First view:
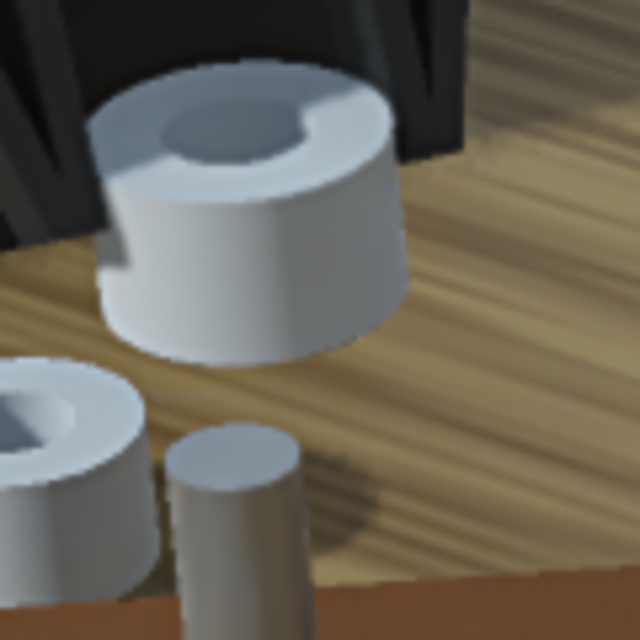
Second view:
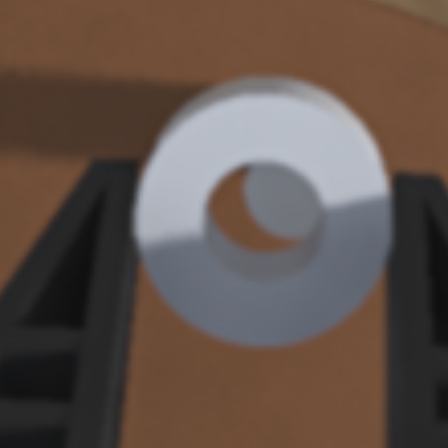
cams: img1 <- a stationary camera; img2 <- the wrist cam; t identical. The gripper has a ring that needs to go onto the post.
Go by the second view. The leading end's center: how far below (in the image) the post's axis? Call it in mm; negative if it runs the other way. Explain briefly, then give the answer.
Leading end at x=265, y=195, post at x=295, y=189
Gap along the axis ≈ 13.1 mm
Pushed straight on, it lands at x=268, y=173
Its miss has a component of 16.2 px up in the image
Scale that way ≈ 10.43 px/mm
Offset = 16.2 / 10.43 = 1.6 mm
Final answer: -1.6
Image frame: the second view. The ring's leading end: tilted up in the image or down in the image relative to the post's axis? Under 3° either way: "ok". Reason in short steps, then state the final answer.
Leading end at x=265, y=195
10 mm back along its center line: x=264, y=215
If it were straight, that would be at x=262, y=215
The difference has a component of 0.6 px down in the image
At about 11.65 px/mm, that's 0.6 / 11.65 = 0.1 mm
Its tail end leans asin(0.1 / 10) = 1° that way, so its leading end points up in the image
Final answer: ok
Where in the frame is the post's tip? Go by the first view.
x=232, y=456
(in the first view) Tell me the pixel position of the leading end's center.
x=256, y=295
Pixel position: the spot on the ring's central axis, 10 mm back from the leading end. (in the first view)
x=240, y=167
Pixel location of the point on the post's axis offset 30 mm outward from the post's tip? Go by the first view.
x=191, y=76
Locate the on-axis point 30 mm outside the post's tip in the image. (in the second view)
x=291, y=248
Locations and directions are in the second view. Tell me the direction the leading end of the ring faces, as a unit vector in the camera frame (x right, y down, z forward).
[0.05, -0.20, 0.98]
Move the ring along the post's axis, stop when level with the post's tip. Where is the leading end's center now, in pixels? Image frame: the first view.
x=273, y=458
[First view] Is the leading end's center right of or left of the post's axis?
Right
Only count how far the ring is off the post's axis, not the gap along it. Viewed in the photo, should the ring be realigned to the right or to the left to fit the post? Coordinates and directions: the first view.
Left
